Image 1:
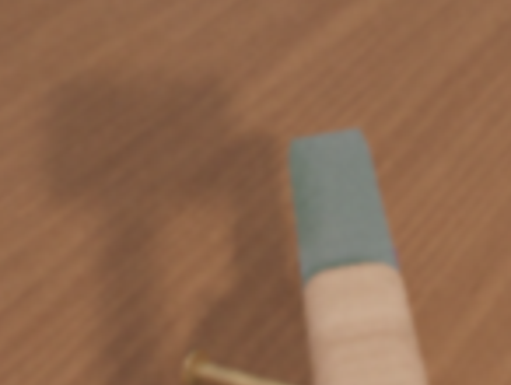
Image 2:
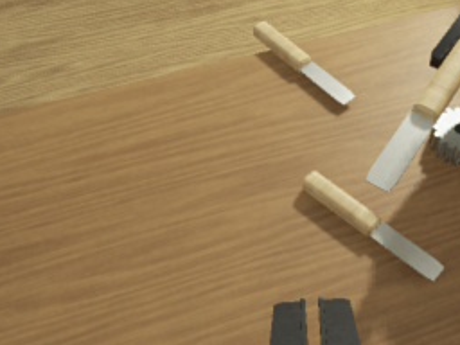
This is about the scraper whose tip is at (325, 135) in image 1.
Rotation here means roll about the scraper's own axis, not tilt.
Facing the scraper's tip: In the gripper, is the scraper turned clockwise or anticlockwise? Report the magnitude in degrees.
clockwise, 4°
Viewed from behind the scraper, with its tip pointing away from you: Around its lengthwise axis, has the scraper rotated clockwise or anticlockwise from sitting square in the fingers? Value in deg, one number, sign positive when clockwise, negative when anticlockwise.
-4
